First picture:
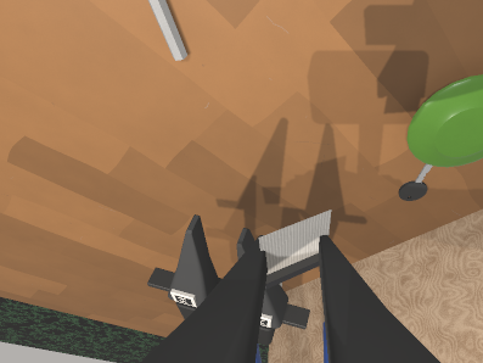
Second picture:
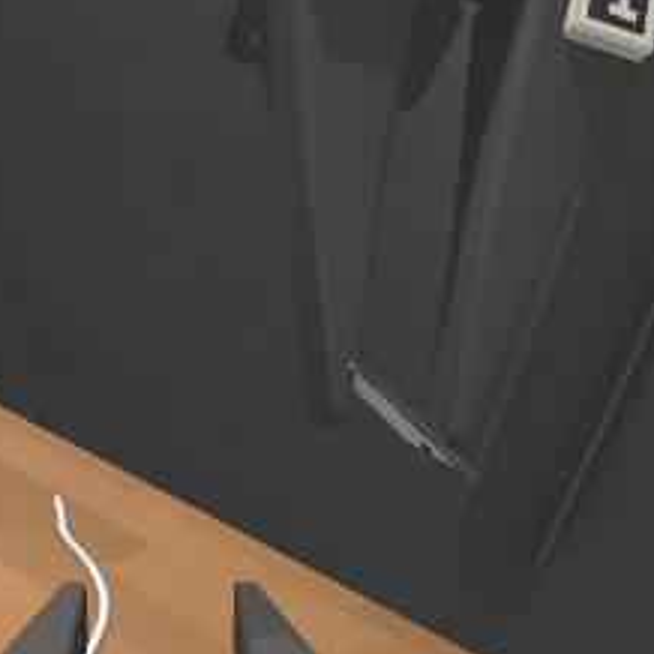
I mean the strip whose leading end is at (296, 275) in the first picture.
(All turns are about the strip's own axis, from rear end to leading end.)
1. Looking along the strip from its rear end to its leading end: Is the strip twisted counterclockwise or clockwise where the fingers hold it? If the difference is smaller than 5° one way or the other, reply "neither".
Counterclockwise
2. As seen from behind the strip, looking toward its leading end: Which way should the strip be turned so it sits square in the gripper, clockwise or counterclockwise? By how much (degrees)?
28° clockwise
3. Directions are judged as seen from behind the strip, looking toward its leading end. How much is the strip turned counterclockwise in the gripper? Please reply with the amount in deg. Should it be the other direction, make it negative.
28
